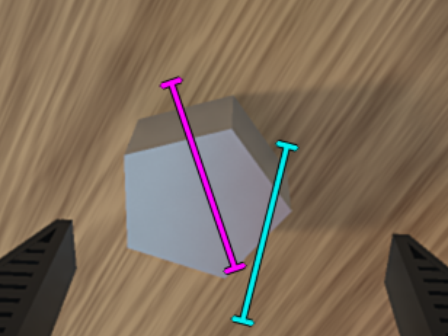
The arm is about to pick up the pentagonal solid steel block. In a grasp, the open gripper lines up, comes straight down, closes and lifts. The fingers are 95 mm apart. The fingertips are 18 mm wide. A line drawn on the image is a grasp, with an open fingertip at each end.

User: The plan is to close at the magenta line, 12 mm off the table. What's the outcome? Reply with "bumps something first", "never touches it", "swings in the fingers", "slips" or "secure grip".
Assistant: secure grip
